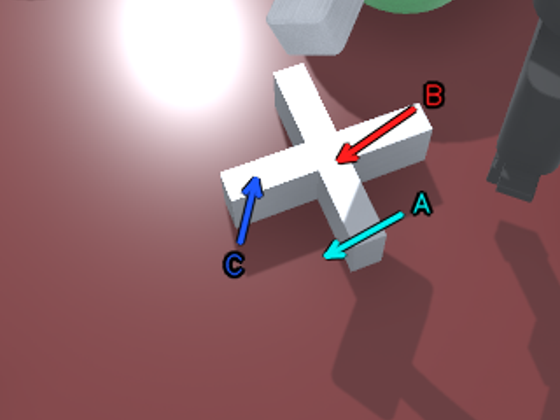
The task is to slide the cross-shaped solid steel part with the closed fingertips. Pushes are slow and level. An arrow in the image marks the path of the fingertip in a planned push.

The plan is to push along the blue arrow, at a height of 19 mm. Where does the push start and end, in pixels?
From [240, 242] to [255, 180]

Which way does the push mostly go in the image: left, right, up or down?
up

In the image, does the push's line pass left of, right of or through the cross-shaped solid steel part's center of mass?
Left of it

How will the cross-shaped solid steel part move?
It slides, and turns clockwise by about 20° (seen from above).
